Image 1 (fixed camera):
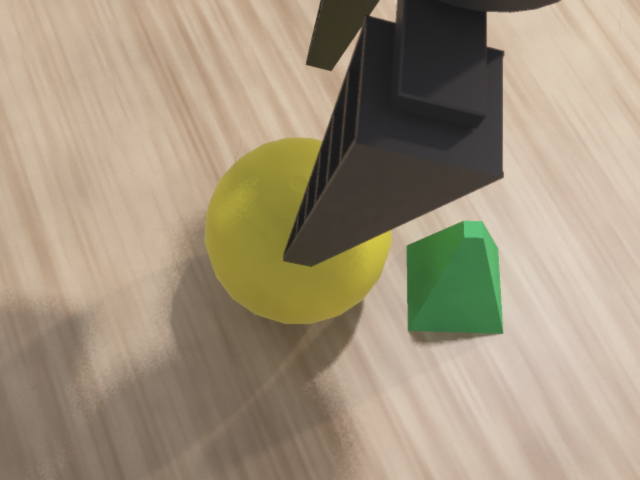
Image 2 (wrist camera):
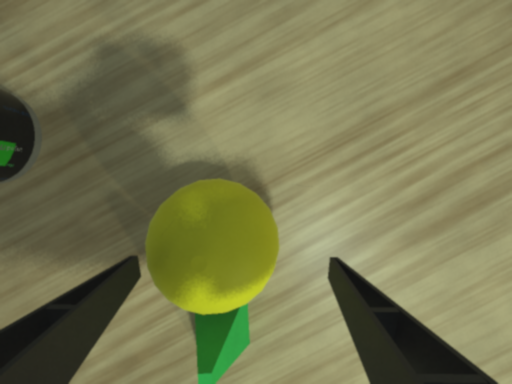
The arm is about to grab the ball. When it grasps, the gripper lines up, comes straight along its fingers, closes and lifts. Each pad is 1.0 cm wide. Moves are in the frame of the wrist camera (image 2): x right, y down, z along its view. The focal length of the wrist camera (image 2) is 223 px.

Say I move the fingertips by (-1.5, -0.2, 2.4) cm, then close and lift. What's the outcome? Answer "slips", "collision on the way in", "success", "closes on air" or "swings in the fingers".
success
